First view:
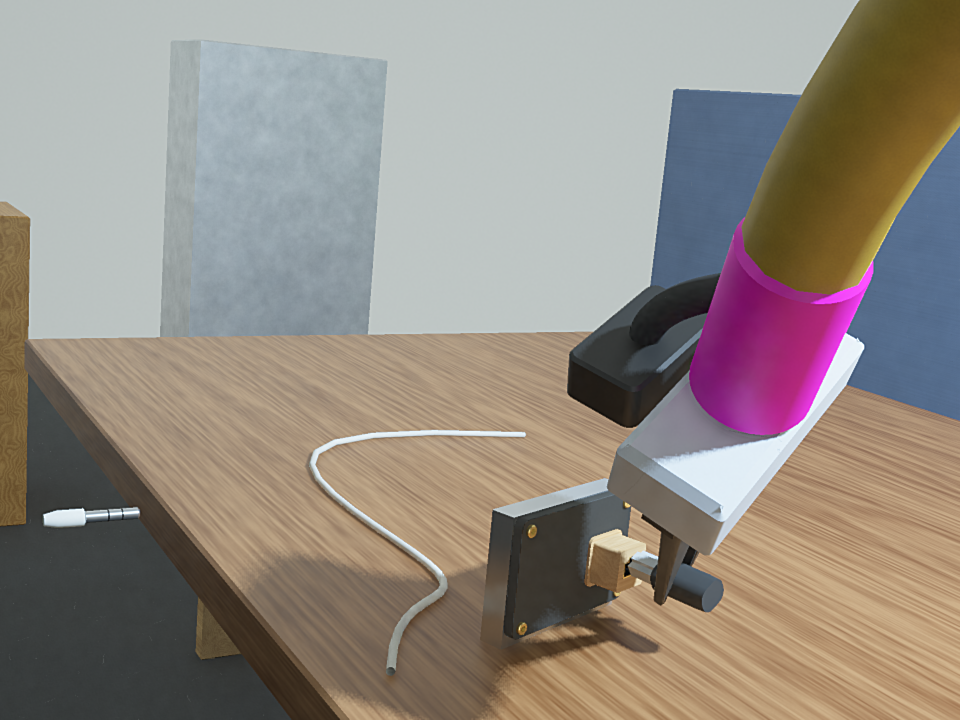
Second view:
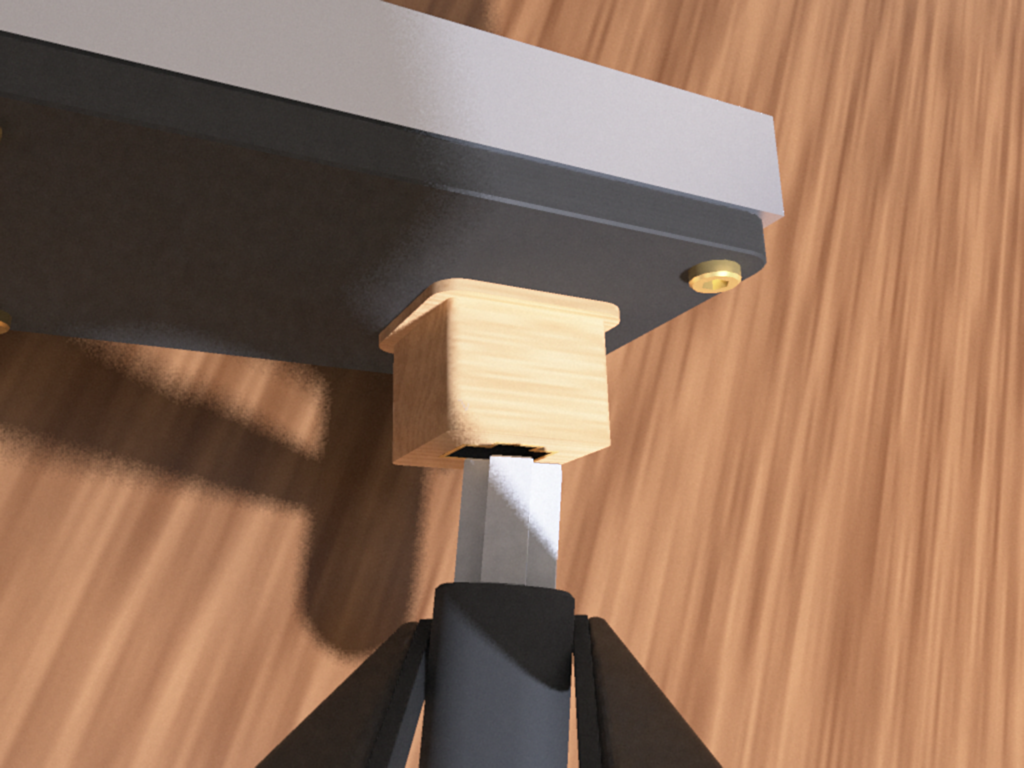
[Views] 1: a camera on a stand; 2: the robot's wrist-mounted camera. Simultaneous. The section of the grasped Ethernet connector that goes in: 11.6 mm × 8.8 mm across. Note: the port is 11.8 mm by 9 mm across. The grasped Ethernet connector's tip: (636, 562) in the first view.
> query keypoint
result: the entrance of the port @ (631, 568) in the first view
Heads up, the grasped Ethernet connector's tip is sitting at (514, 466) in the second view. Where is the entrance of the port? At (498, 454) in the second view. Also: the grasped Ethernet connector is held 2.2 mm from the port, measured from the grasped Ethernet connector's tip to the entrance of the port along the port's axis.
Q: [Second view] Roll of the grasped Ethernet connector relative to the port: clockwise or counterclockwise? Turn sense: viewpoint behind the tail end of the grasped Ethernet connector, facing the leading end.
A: counterclockwise

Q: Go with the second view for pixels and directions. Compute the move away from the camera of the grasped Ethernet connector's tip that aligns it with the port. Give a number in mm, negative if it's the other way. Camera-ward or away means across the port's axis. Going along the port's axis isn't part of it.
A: +3

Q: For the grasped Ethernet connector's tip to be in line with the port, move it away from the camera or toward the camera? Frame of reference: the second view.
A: away

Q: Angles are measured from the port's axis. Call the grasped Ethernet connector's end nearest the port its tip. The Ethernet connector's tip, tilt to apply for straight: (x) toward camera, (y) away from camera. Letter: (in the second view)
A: x

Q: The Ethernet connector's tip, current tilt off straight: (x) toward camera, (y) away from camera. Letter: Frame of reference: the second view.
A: y

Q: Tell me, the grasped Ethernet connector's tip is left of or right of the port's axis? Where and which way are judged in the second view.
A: right

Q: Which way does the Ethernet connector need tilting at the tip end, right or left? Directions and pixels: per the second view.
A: Left

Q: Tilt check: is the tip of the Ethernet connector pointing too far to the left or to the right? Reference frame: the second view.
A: right
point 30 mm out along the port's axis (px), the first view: (684, 588)
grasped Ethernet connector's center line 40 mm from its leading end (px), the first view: (703, 591)
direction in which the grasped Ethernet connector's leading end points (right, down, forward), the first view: [-0.67, -0.21, 0.71]
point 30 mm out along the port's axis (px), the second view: (503, 705)
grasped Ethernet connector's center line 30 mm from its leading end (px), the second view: (496, 725)
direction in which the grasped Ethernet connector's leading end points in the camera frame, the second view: [0.07, -0.95, 0.32]
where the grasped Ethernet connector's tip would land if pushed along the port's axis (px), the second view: (513, 449)
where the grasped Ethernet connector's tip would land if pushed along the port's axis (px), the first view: (632, 561)
